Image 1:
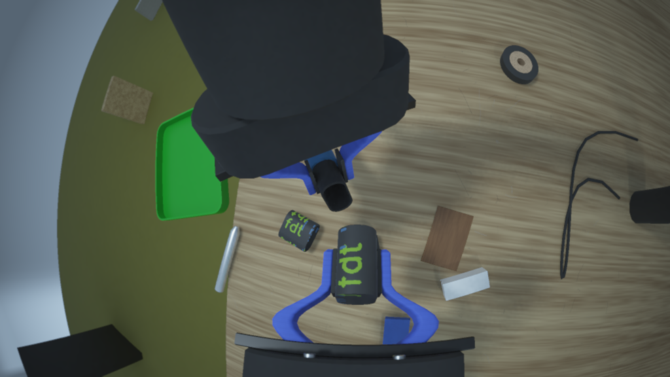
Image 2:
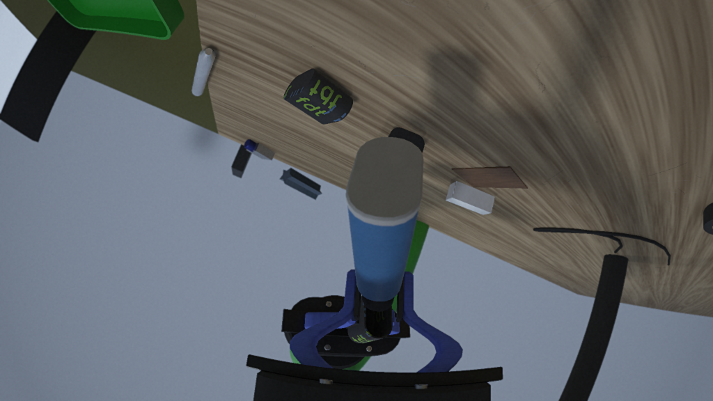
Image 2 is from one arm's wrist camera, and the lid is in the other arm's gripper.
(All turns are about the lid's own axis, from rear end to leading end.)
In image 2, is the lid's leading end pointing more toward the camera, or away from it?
toward
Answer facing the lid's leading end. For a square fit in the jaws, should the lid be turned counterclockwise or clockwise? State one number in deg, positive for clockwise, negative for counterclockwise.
0.0
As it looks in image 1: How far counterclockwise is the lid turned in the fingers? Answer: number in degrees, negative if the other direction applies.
0.0
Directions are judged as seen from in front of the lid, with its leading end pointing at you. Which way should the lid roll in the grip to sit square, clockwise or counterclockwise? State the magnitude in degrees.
0.0°
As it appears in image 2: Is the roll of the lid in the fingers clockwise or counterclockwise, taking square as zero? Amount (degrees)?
0.0°
